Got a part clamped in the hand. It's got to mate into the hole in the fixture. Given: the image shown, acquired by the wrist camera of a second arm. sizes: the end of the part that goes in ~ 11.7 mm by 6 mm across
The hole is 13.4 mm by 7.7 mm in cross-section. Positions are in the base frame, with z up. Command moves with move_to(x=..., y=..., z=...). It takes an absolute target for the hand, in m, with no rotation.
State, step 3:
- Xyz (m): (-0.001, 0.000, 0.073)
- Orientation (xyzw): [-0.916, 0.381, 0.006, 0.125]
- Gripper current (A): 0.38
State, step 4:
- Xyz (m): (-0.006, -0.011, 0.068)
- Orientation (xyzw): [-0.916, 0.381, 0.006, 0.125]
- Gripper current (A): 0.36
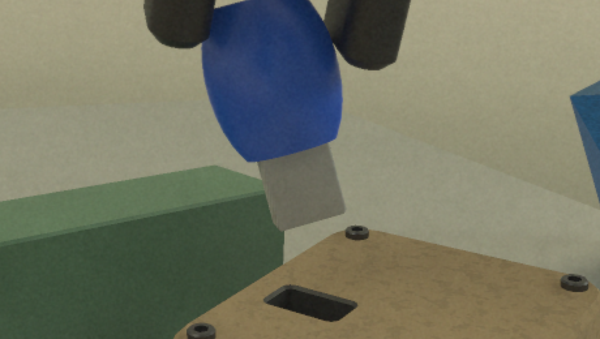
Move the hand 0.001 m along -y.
move_to(x=-0.006, y=-0.012, z=0.068)
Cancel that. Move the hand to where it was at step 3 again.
move_to(x=-0.001, y=0.000, z=0.073)
